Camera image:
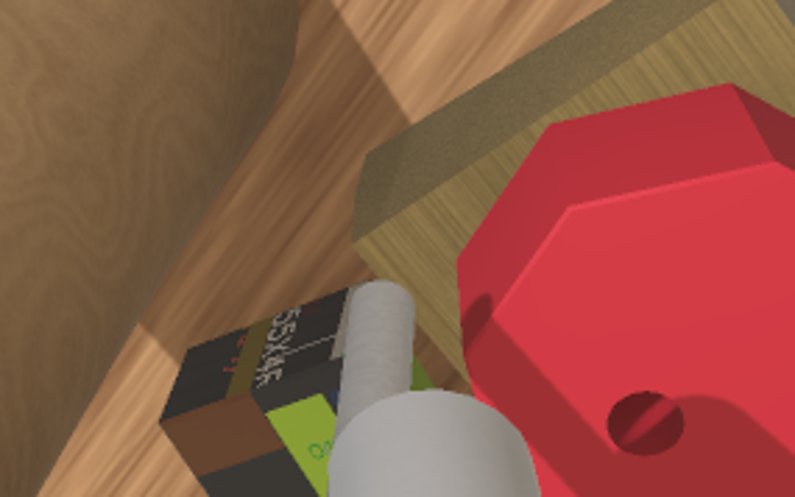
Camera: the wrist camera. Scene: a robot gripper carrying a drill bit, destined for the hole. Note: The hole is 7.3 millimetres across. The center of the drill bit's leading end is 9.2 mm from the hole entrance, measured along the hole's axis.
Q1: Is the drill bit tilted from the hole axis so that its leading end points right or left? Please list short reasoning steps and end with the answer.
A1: Leading end at (383,303)
10 mm back along its center line: (376,373)
If it were straight, that would be at (381,362)
The difference has a component of 7.0 px left
At about 12.05 px/mm, that's 7.0 / 12.05 = 0.6 mm
Its back end leans asin(0.6 / 10) = 3° that way, so its leading end points right
Answer: right

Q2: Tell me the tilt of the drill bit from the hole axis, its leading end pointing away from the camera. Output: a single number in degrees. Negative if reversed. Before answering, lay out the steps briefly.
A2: If it were straight, the drill bit would be seen about 29° from end-on
It's seen about 36° from end-on
Its back end leans 36 - 29 = 7° away from the camera, so its leading end points towards the camera
Answer: -7

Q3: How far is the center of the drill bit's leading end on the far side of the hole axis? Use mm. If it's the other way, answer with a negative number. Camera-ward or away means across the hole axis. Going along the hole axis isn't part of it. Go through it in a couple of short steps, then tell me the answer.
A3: Leading end at (383,303), hole at (645,424)
Gap along the axis ≈ 9.2 mm
Pushed straight in, it lands at (384,255)
Its miss has a component of 194.2 px towards the camera
Scale that way ≈ 9.17 px/mm
Offset = 194.2 / 9.17 = 21.2 mm
Answer: -21.2

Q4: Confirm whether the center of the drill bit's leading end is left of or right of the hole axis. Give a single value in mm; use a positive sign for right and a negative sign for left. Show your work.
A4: Leading end at (383,303), hole at (645,424)
Gap along the axis ≈ 9.2 mm
Pushed straight in, it lands at (384,255)
Its miss has a component of 236.1 px left
Scale that way ≈ 10.62 px/mm
Offset = 236.1 / 10.62 = 22.2 mm
Answer: -22.2

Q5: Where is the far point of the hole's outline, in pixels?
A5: (648,455)

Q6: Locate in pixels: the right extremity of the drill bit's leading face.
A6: (408,301)

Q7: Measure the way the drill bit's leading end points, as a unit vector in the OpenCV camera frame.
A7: [0.15, -0.46, 0.88]

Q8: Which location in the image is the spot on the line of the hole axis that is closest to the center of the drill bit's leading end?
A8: (660,481)

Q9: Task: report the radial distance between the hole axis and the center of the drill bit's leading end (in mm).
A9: 30.7 mm
